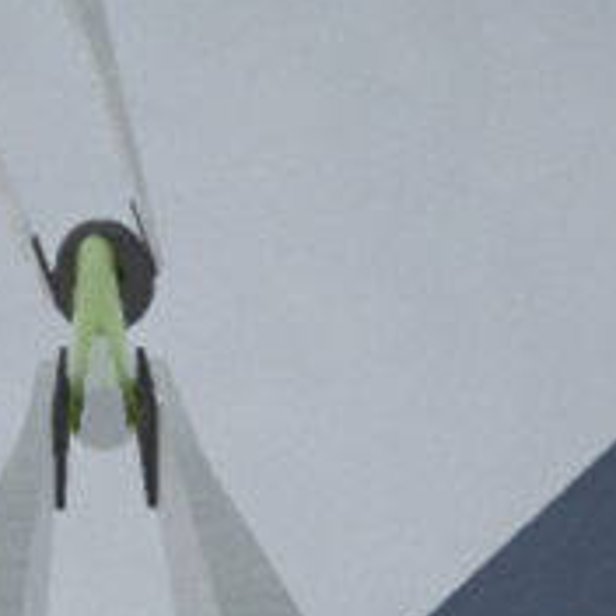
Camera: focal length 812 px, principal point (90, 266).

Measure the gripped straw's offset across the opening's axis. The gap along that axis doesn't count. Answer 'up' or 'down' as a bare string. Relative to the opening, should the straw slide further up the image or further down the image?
down

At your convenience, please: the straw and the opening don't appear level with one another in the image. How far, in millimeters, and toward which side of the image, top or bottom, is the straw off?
Toward the top, 10.1 mm

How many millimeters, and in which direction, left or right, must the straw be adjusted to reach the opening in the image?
3.4 mm, right
